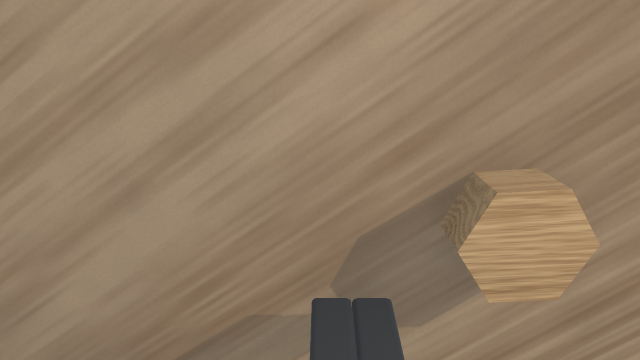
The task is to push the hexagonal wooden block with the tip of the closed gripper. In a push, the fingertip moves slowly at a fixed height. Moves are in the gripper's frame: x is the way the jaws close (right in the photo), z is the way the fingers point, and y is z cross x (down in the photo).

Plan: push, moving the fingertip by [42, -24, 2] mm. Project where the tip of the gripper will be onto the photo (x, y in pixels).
[485, 248]

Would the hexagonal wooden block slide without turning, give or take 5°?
Yes

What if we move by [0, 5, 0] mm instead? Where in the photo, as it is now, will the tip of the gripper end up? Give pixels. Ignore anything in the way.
[350, 323]
